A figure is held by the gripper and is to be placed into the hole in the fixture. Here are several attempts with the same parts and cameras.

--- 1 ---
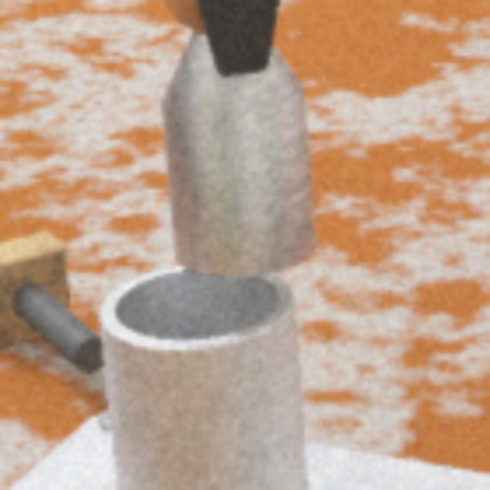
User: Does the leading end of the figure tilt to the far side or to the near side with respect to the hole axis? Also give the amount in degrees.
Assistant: near side, 3°

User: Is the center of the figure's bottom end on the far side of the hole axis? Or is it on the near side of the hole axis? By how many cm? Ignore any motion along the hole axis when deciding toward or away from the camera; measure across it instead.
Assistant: far side, 0.15 cm

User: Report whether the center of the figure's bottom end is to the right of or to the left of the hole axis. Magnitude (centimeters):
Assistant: right, 0.82 cm

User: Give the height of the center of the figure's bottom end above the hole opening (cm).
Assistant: 0.70 cm

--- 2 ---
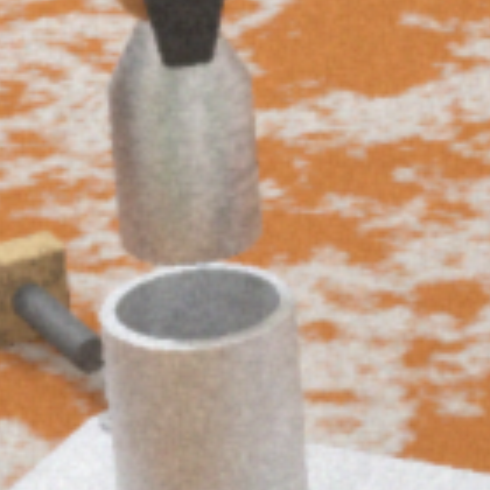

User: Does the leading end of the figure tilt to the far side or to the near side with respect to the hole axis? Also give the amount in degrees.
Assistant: 0°

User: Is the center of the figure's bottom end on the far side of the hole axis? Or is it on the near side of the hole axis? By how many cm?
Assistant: 0.00 cm

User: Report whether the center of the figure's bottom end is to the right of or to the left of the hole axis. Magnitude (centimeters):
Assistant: 0.00 cm

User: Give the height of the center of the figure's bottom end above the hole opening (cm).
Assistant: 1.11 cm

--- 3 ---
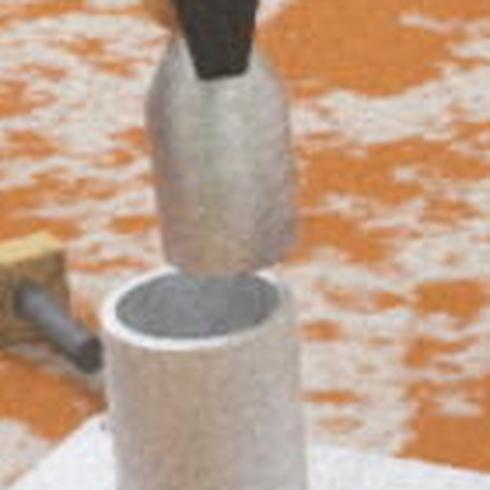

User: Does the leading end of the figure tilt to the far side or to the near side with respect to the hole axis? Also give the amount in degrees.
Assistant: 0°

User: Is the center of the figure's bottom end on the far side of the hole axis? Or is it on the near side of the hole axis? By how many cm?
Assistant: far side, 0.09 cm

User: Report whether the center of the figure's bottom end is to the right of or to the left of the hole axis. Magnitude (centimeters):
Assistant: right, 0.62 cm

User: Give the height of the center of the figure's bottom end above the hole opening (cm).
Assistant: 0.84 cm
